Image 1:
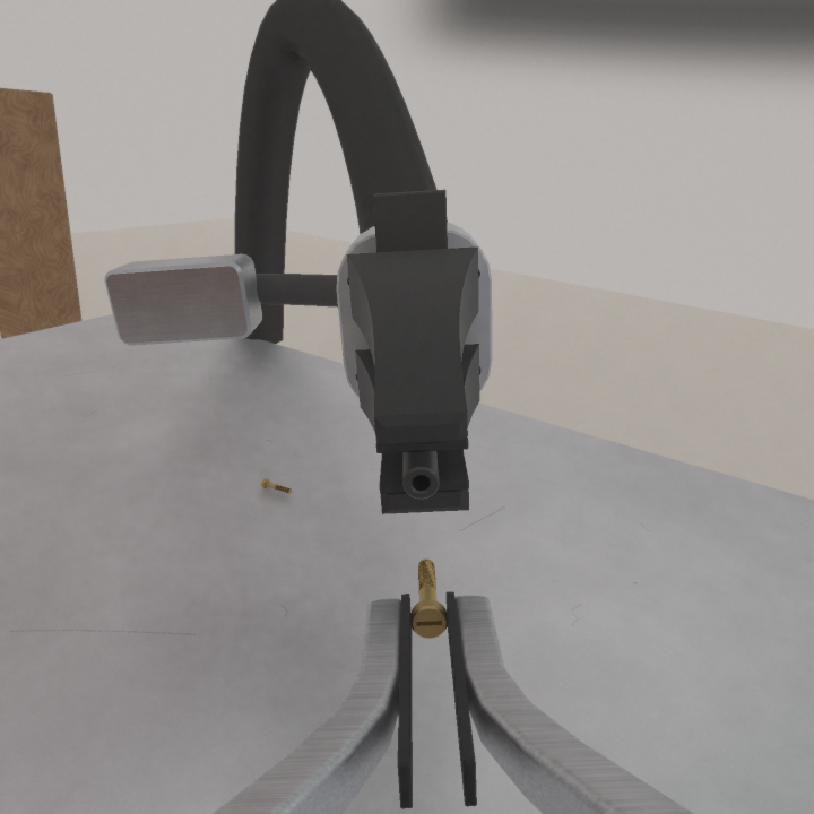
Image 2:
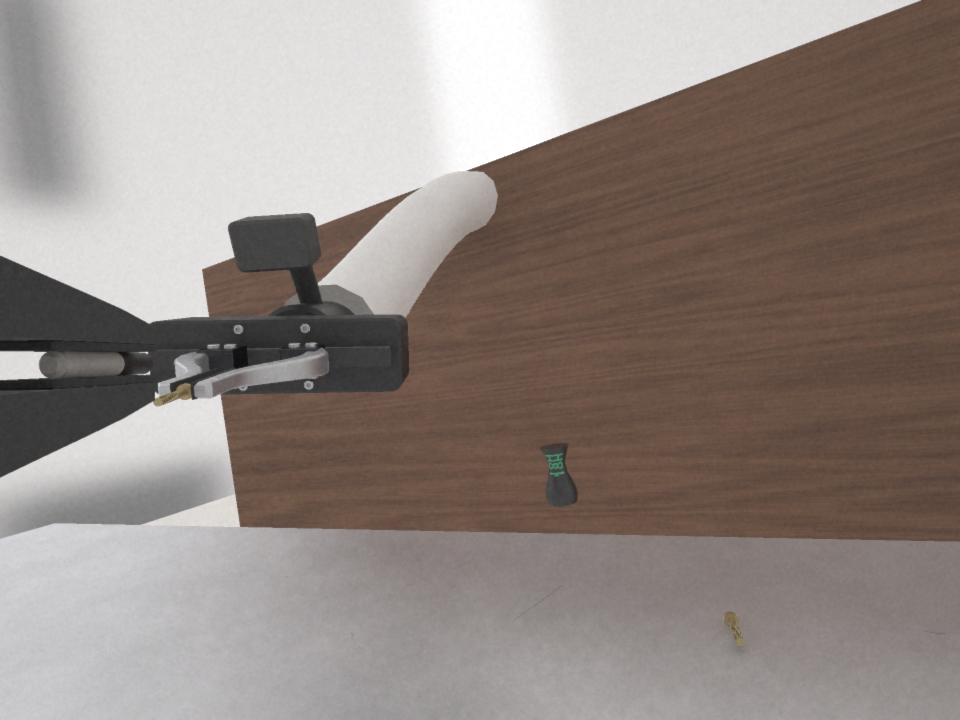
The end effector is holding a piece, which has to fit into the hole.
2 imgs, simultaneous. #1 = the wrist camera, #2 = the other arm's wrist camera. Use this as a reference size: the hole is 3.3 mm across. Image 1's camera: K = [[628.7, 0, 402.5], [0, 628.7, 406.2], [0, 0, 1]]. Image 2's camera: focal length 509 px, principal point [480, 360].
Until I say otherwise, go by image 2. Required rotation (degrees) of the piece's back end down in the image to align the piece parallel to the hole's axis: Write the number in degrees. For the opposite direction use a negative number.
+8

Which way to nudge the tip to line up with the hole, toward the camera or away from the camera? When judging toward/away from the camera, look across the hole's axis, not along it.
Toward

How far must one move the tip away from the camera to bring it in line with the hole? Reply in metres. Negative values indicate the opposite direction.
-0.0010

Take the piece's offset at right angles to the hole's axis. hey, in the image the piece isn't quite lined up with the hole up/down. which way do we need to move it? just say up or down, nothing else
up

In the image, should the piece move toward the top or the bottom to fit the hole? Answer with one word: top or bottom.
top

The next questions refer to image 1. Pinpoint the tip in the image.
[426, 565]

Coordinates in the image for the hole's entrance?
[421, 484]

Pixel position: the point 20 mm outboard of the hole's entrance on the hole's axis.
[423, 548]

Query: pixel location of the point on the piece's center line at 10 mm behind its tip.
[427, 595]

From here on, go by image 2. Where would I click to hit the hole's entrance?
[142, 363]

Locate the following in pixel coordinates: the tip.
[157, 402]

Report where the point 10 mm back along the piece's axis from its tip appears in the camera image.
[174, 395]

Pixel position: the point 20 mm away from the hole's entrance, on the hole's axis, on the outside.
[179, 362]

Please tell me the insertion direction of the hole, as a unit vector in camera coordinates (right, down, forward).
[0.02, 0.00, -1.00]

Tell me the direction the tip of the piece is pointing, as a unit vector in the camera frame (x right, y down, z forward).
[0.03, 0.14, -0.99]

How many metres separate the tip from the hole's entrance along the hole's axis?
0.0075 m

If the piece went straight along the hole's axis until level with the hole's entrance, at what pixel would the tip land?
[142, 404]

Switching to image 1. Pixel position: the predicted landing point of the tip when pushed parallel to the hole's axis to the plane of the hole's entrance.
[425, 541]
